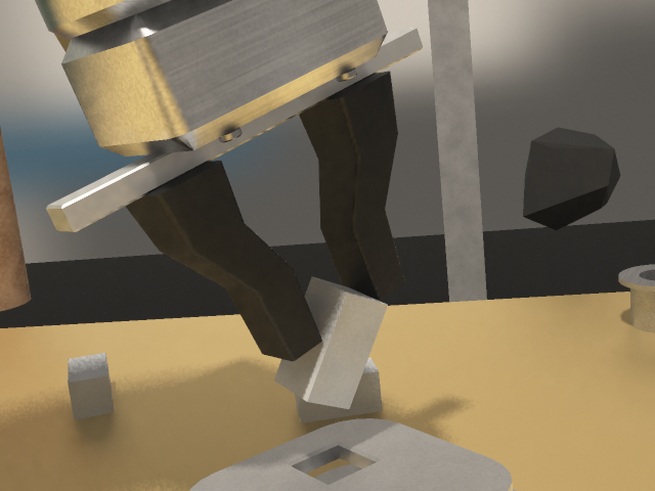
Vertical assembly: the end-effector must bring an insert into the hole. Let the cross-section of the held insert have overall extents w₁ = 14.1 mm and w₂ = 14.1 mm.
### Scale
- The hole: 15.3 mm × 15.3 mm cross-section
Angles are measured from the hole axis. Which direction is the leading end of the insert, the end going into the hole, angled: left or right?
left
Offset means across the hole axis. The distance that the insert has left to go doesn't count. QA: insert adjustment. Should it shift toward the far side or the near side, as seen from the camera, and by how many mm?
Near side, 6 mm
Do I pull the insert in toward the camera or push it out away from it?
Pull it in toward the camera, 6 mm.
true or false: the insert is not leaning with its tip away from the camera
true
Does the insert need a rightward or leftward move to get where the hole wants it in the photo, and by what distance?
Rightward, 4 mm
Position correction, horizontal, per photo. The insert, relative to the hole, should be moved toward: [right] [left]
Right
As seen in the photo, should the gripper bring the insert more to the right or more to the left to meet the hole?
It should bring it more to the right.
